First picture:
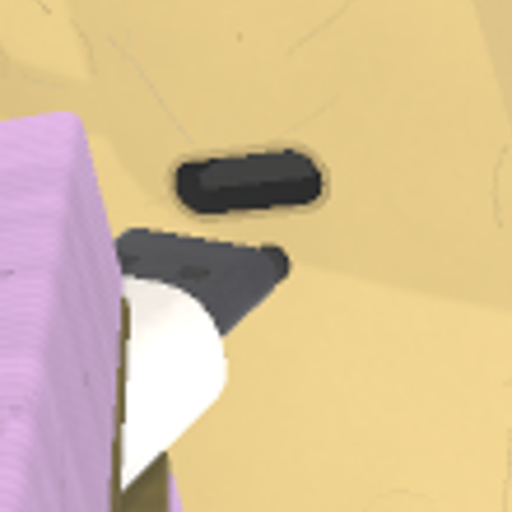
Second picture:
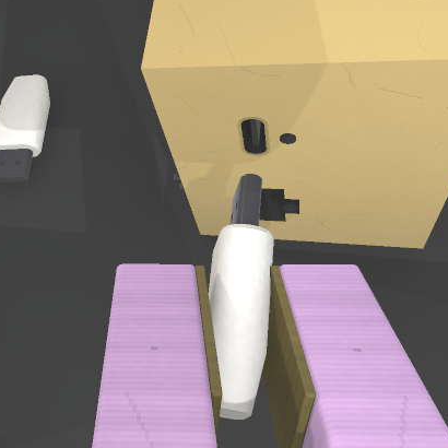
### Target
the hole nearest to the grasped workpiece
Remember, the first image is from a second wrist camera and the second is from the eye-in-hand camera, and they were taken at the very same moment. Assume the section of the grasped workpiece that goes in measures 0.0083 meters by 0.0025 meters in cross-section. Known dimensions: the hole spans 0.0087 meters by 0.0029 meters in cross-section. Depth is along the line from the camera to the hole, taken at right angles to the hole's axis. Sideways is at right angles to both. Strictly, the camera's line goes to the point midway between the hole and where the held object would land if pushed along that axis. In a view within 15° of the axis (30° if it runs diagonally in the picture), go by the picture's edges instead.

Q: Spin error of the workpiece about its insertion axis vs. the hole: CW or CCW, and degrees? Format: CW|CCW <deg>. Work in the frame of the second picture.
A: CW 13.9
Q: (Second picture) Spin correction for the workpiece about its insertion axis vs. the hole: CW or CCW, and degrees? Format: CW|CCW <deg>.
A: CCW 13.9
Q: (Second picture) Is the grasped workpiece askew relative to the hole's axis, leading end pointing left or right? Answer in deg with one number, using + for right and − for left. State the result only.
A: 0.0
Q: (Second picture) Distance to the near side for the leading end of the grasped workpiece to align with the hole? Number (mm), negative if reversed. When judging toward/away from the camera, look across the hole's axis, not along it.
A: -2.8
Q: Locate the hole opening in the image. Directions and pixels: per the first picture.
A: [246, 182]
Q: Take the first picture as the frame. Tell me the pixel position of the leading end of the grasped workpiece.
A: [199, 259]
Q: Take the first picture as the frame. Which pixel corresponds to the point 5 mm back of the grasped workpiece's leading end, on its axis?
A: [140, 309]
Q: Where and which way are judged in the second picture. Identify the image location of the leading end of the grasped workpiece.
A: [247, 188]
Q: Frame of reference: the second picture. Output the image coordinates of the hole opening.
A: [254, 137]
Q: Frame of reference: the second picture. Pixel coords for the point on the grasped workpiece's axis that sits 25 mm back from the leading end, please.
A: [227, 404]
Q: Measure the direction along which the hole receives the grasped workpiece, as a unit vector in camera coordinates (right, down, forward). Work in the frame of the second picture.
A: [0.18, -0.89, 0.42]
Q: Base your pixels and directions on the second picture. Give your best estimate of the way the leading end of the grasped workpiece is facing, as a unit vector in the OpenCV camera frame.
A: [0.18, -0.89, 0.42]
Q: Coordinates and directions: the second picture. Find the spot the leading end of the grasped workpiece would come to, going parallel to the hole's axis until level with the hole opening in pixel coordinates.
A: [252, 125]
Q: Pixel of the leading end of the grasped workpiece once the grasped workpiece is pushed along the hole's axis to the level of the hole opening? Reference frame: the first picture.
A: [295, 177]
